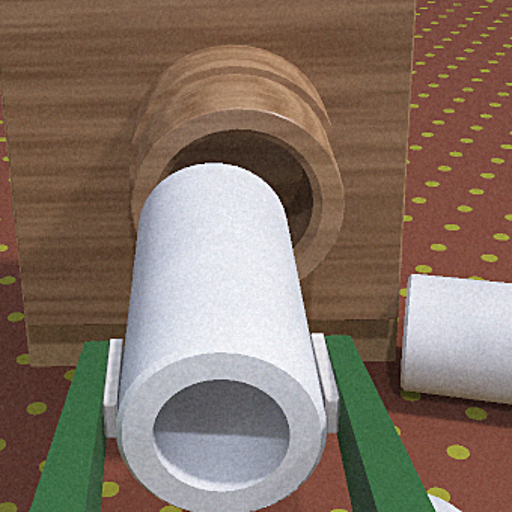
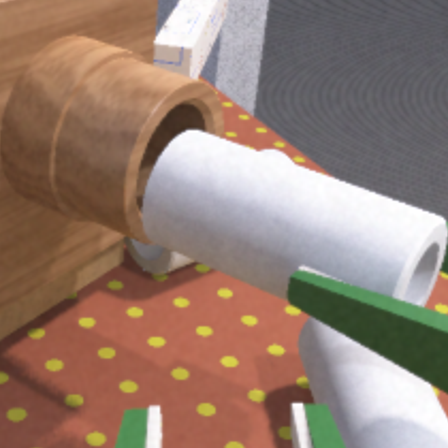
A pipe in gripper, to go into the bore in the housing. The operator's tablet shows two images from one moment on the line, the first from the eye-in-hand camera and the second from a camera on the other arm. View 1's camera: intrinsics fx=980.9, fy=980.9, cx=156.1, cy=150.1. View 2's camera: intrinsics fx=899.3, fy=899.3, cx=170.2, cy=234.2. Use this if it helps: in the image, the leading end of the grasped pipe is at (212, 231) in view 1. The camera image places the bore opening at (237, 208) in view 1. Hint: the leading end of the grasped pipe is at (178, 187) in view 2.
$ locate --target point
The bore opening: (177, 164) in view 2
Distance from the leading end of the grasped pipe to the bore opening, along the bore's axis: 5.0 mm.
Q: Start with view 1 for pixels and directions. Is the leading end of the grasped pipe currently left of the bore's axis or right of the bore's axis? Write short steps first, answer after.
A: Tip at (212, 231), bore at (237, 208)
Gap along the axis ≈ 5.0 mm
Pushed straight in, it lands at (212, 222)
Its miss has a component of 26.0 px left
Scale that way ≈ 4.16 px/mm
Offset = 26.0 / 4.16 = 6.2 mm
Final answer: Left
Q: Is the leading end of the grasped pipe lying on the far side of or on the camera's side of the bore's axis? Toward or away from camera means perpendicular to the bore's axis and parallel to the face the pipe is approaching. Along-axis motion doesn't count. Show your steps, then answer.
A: View 1: tip at (212, 231), bore at (237, 208)
View 2: tip at (178, 187), bore at (177, 164)
Let g be the gap along the axis, d the offset away from view 1's camera, and s the offset to the right in view 1
s ≈ -6.2 mm
In view 1 it looks 5.0 mm out along the axis: 0.43 g + 0.9 d + 0.03 s = 5.0
In view 2 it looks 2.6 mm out along the axis: 0.87 g + 0.26 d + 0.41 s = 2.6
Solving: g = 4.9 mm, d = 3.4 mm
Final answer: Far side
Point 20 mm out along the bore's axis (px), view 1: (241, 247)
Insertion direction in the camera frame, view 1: [0.03, -0.37, 0.93]
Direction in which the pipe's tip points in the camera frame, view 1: [0.03, -0.38, 0.92]
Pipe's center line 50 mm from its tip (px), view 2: (331, 248)
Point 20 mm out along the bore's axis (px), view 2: (234, 186)
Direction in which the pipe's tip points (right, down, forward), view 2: [-0.81, -0.35, 0.47]
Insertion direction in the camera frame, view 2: [-0.81, -0.35, 0.47]
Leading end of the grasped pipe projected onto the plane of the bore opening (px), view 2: (164, 182)
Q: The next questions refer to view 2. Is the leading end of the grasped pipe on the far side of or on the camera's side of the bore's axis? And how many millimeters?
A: Camera's side, 3.4 mm
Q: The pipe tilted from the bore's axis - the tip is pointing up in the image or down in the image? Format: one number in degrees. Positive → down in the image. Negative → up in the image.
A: 0
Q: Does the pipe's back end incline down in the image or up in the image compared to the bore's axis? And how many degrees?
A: 0°
